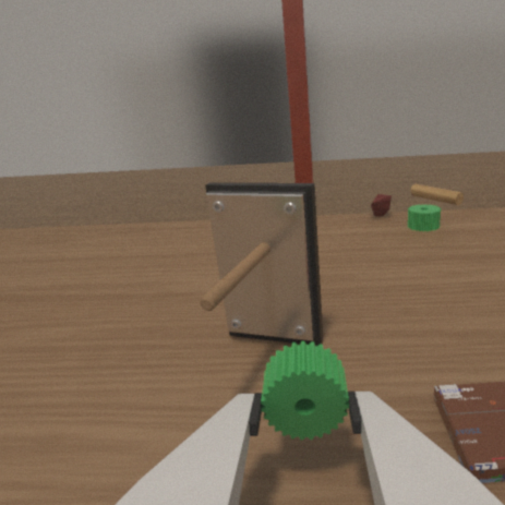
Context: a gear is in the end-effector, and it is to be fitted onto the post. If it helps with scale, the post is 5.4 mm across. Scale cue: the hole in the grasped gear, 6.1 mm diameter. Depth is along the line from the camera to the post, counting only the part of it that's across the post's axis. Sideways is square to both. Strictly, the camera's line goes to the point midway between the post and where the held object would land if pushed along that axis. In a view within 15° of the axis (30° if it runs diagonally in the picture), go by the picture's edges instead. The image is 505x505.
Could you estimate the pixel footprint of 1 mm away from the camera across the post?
2.4
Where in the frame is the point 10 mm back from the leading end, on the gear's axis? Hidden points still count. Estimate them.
(305,396)
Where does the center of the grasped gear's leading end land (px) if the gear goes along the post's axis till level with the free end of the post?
(308,367)
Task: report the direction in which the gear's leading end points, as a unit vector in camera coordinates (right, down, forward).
[-0.02, -0.43, 0.90]
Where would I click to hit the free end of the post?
(206,304)
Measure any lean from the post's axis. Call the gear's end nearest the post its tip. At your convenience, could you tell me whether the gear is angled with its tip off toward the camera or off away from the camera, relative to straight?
Away
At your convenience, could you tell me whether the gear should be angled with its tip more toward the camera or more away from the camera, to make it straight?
Toward
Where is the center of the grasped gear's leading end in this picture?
(304,375)
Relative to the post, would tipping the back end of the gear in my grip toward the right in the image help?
No
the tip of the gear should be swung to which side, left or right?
right
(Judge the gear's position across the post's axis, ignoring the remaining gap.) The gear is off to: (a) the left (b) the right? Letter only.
b
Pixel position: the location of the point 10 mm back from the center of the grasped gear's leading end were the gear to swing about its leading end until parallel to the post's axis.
(294,395)
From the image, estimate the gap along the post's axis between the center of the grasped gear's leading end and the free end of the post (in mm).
4.0 mm
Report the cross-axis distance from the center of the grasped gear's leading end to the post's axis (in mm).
39.3 mm
